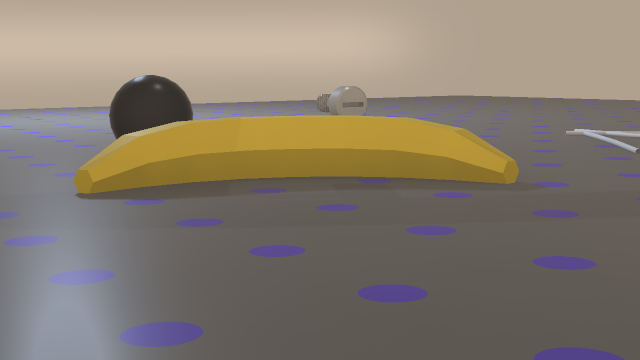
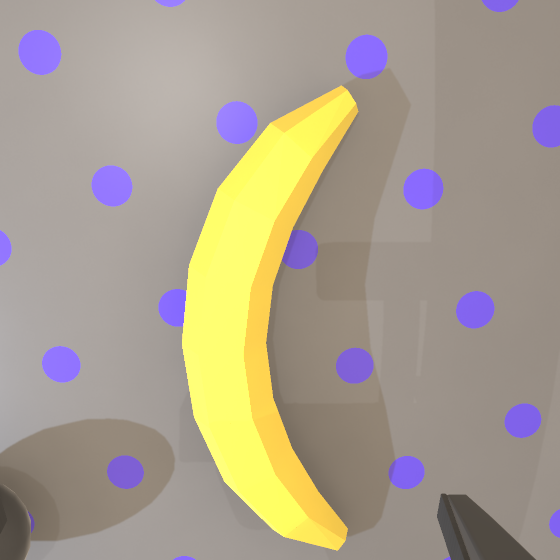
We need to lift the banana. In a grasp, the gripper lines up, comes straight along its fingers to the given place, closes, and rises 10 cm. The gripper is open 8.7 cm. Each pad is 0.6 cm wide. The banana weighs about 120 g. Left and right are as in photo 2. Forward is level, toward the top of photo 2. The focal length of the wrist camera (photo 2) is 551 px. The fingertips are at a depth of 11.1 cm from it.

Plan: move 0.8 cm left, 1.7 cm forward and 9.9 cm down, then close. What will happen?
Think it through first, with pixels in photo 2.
Open fingertips: (105, 307) and (340, 307)
Their height above the table: 3.5 cm
Way in: clear.
Between the pads: nothing. They close 0.5 cm short of it.
Answer: The fingers miss it, and close on air.

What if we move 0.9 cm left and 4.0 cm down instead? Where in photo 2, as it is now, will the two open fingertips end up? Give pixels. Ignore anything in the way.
(39, 420) and (360, 418)
